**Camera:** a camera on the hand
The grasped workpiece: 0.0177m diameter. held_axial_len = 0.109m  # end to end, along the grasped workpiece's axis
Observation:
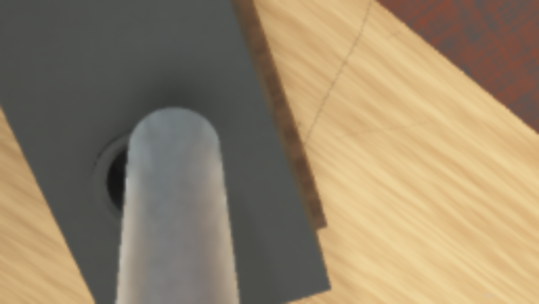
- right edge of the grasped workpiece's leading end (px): [219, 152]
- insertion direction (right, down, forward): [0.00, -0.48, 0.88]
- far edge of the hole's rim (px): [148, 225]
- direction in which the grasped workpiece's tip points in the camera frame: [-0.02, -0.48, 0.88]
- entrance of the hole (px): [150, 185]
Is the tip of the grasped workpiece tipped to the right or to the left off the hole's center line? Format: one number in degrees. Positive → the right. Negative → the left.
-1
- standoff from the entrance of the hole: 8 mm
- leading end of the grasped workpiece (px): [174, 151]
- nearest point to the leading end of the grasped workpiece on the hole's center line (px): [148, 202]
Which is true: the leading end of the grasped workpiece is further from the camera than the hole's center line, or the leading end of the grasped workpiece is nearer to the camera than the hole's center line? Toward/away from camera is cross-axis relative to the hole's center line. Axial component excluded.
nearer
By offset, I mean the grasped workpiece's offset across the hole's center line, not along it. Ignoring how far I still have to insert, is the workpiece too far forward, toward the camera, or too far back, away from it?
It's too far forward.
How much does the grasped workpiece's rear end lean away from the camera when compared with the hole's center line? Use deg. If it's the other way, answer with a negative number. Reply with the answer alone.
0
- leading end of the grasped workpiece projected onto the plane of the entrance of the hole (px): [174, 135]
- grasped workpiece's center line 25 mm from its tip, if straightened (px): [173, 206]
